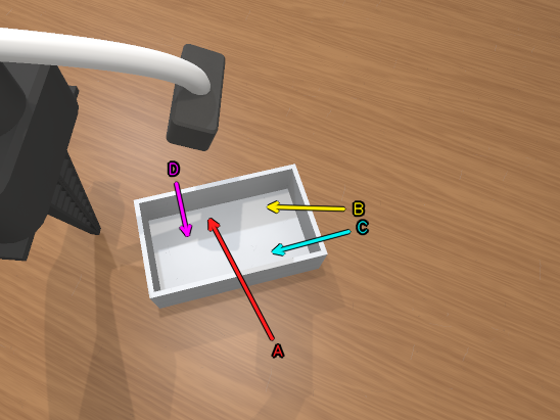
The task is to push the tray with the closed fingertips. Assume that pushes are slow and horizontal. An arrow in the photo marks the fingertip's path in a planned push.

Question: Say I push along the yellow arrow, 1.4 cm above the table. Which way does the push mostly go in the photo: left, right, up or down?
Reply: left

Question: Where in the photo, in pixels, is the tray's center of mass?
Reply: (228, 237)

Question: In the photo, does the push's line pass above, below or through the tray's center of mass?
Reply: Above it

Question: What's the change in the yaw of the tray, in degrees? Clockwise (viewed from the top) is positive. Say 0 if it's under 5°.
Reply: -9
